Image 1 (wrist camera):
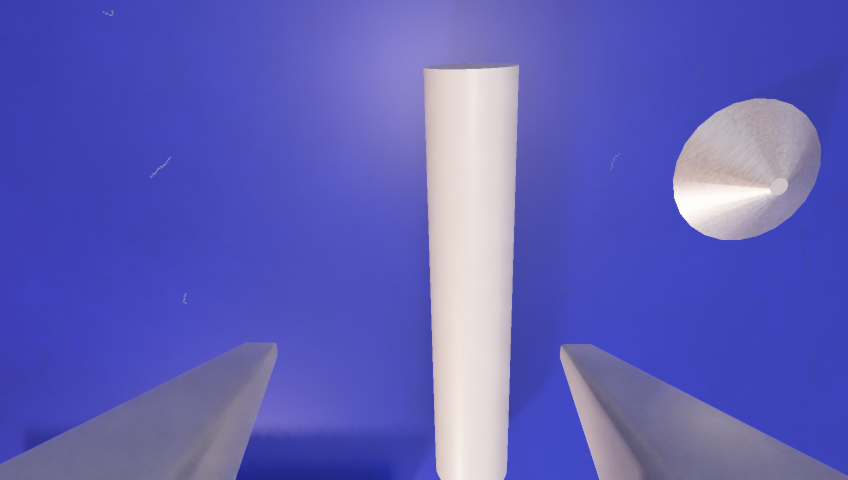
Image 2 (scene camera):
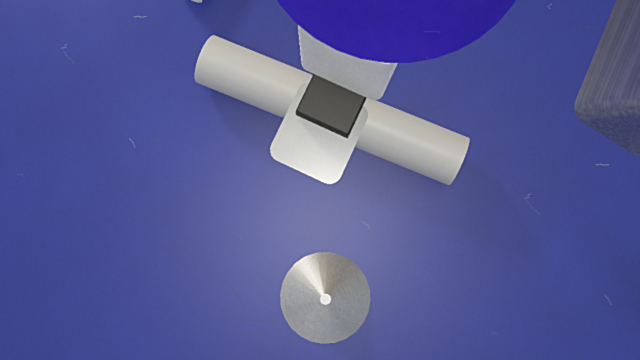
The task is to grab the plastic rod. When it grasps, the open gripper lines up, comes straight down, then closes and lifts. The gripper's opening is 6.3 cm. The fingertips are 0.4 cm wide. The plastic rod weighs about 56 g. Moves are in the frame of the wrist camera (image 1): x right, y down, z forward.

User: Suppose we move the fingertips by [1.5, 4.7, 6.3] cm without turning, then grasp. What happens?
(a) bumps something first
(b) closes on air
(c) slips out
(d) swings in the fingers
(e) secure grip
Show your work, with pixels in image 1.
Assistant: Open fingertips: [371, 450] and [557, 451]
Their height above the table: 1.4 cm
Way in: clear.
The fingers overlap it by 1.0 cm from their tips.
Width at the pads: 2.3 cm
Once gripped, the pads press on it about 5° from head-on.
Weight: about 56 g
Center of mass: [471, 295], 5.8 cm horizontally from the middle of where it's gripped
The pads can hold that.
Answer: e

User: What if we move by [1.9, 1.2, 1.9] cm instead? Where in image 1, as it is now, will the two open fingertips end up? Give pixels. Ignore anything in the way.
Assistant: [369, 379] and [612, 380]

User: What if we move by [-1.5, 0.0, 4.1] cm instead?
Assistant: [265, 321] and [476, 322]
